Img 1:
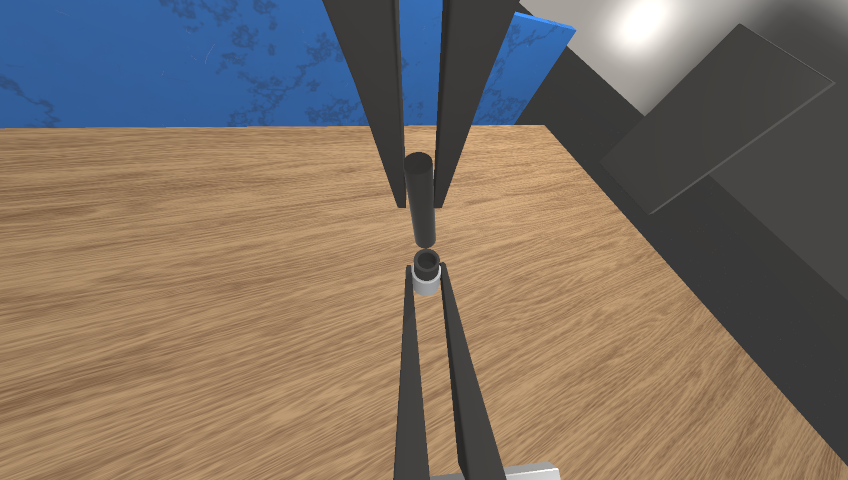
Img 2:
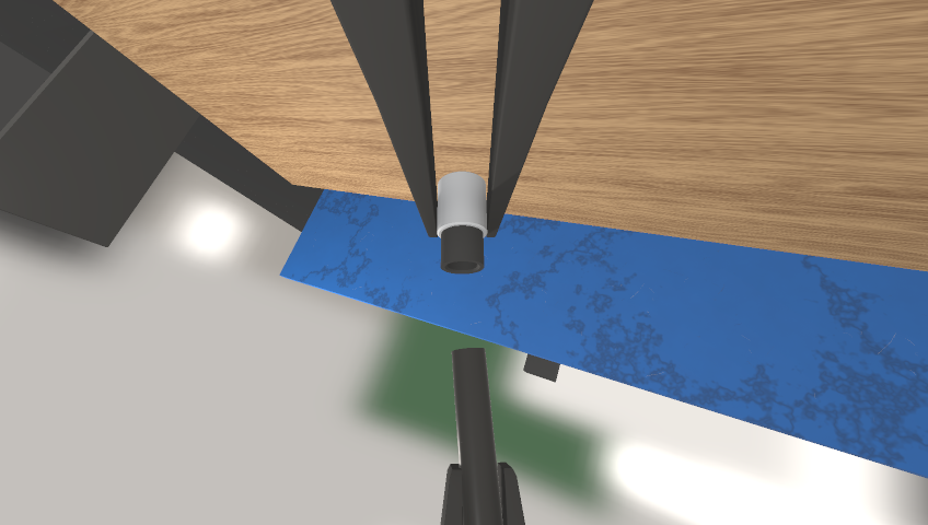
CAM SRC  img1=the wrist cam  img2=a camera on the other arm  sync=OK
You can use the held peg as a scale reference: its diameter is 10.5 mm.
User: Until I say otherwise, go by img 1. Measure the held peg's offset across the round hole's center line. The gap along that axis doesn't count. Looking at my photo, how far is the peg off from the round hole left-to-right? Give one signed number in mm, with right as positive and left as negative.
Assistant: -1.2 mm

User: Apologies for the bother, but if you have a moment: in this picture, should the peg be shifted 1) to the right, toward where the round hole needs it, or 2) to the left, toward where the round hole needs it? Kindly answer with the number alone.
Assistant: 1

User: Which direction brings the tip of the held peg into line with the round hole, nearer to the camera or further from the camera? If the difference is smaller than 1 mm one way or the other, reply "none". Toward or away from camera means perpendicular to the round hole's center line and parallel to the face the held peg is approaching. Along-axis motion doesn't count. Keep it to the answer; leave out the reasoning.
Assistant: further

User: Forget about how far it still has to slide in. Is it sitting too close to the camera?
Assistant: Yes

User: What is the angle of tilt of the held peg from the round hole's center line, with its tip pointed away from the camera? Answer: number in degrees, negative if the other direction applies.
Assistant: +2

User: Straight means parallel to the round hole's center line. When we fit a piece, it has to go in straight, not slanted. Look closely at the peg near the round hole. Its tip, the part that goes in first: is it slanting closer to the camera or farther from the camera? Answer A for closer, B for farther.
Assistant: B

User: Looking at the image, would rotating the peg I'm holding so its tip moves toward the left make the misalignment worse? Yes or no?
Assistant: No

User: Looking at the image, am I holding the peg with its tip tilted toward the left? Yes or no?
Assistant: No
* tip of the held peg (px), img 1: [425, 239]
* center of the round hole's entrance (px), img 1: [426, 259]
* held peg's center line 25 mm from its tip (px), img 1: [422, 210]
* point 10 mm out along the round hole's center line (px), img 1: [427, 251]
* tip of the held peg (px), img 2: [468, 350]
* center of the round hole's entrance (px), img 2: [462, 267]
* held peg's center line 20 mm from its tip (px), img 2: [474, 421]
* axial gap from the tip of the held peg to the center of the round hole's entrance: 2.85 cm
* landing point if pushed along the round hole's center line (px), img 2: [467, 264]
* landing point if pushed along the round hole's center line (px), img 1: [424, 265]

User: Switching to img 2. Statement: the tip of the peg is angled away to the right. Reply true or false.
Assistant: false
